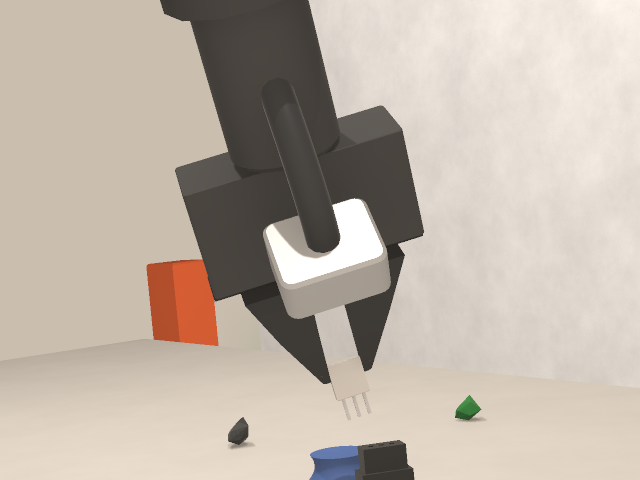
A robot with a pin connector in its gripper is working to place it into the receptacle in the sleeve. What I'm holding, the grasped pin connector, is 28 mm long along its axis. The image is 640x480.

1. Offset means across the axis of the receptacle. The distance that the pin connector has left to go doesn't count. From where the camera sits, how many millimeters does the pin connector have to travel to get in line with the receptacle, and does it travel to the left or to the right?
9.0 mm, to the right
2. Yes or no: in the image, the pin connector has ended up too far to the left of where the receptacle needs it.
Yes
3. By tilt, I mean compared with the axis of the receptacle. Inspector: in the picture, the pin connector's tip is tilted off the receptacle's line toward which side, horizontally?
Right
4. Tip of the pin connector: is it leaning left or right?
Right.
